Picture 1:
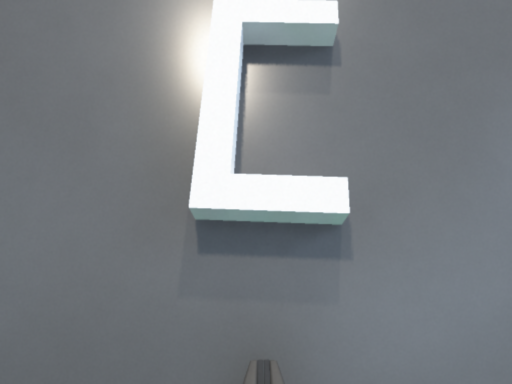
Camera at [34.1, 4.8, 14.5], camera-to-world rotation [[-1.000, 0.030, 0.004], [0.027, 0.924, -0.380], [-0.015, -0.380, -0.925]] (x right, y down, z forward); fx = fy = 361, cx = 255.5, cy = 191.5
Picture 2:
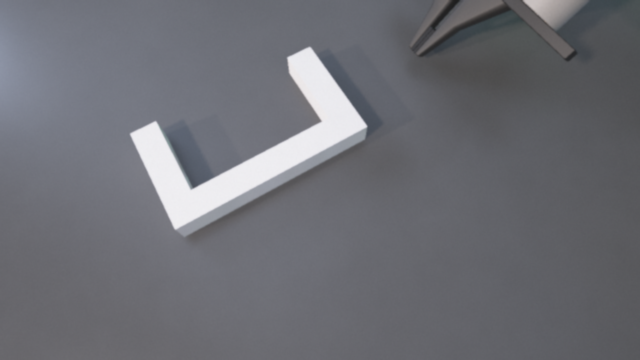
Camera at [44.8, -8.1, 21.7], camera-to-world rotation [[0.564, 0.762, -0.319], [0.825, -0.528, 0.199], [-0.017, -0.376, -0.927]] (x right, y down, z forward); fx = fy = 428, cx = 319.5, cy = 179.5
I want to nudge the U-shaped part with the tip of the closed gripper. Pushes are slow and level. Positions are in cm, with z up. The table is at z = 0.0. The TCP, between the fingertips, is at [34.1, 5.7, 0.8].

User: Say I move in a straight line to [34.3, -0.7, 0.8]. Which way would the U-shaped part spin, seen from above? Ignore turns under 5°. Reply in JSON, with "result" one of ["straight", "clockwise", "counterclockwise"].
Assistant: {"result": "straight"}
